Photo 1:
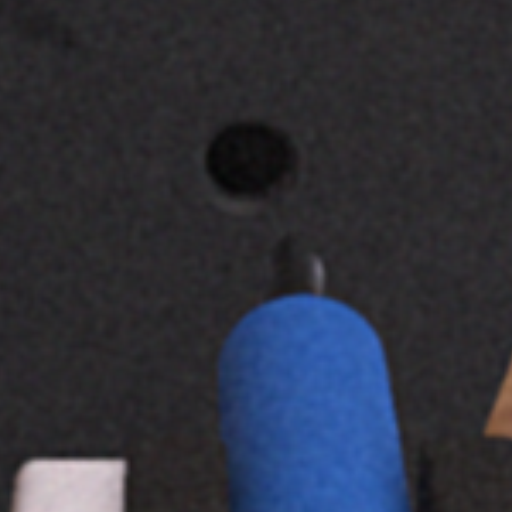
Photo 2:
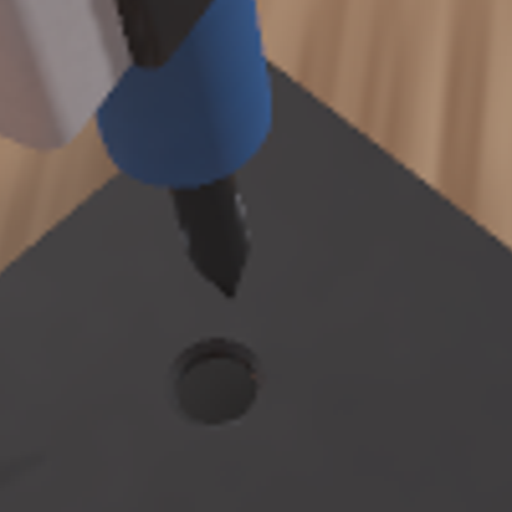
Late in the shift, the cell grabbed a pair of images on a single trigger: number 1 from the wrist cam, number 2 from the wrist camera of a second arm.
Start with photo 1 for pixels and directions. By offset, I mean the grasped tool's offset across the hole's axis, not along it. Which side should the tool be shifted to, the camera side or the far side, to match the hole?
The camera side, 1.2 mm.
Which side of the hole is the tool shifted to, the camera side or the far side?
The far side, 1.2 mm.
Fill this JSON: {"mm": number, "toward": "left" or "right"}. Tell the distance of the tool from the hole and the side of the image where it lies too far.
{"mm": 2.4, "toward": "right"}
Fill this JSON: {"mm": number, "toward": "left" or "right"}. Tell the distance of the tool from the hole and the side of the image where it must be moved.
{"mm": 2.4, "toward": "left"}
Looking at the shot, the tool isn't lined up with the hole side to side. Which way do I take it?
Left
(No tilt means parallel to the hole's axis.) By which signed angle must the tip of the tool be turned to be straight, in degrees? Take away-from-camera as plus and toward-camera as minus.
-3°
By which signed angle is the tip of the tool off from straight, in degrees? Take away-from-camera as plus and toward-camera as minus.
+3°
